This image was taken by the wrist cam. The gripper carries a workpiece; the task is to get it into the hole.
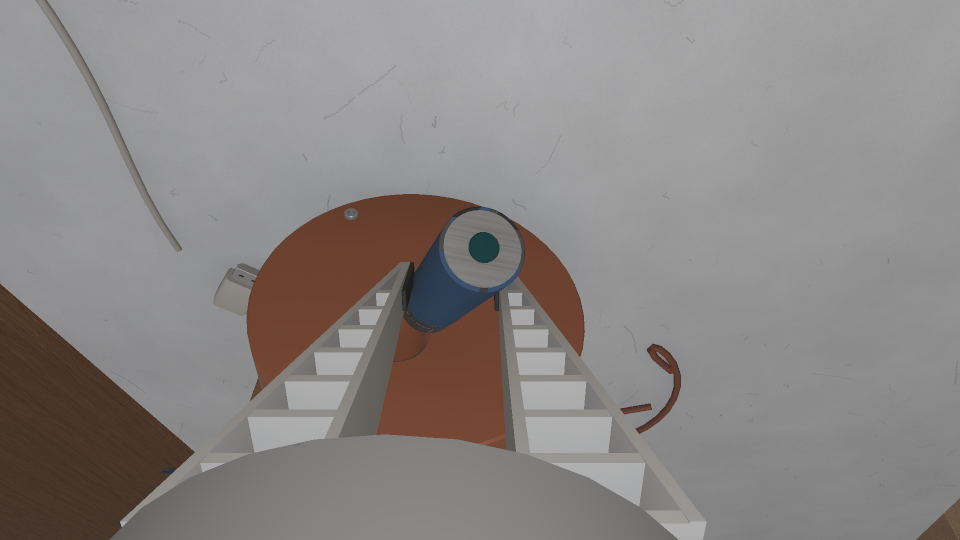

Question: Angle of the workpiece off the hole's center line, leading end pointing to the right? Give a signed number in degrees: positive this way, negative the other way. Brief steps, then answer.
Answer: Leading end at (429, 304)
50 mm back along its center line: (466, 265)
If it were straight, that would be at (441, 174)
The difference has a component of 27.1 px to the right
At about 4.17 px/mm, that's 27.1 / 4.17 = 6.5 mm
Its back end leans asin(6.5 / 50) = 7° that way, so its leading end points to the left
Final answer: -7

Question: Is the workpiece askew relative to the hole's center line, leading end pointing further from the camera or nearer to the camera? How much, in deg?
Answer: further, 30°

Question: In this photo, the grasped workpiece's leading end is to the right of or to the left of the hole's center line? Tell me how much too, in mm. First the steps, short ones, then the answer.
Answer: Leading end at (429, 304), hole at (395, 333)
Gap along the axis ≈ 13.2 mm
Pushed straight in, it lands at (426, 330)
Its miss has a component of 30.3 px to the right
Scale that way ≈ 3.07 px/mm
Offset = 30.3 / 3.07 = 9.9 mm
Final answer: right, 9.9 mm

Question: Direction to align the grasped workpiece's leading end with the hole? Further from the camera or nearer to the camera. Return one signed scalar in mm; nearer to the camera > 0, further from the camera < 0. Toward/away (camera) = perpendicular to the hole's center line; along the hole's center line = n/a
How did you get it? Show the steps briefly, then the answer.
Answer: Leading end at (429, 304), hole at (395, 333)
Gap along the axis ≈ 13.2 mm
Pushed straight in, it lands at (426, 330)
Its miss has a component of 5.5 px further from the camera
Scale that way ≈ 2.44 px/mm
Offset = 5.5 / 2.44 = 2.3 mm
Final answer: 2.3

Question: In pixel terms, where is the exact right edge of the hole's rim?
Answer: (425, 335)

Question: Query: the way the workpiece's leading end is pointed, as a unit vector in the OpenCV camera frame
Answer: [-0.26, 0.23, 0.94]

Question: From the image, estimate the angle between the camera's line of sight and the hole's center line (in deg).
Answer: 37°

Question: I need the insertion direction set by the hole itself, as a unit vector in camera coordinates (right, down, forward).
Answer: [-0.13, 0.69, 0.71]
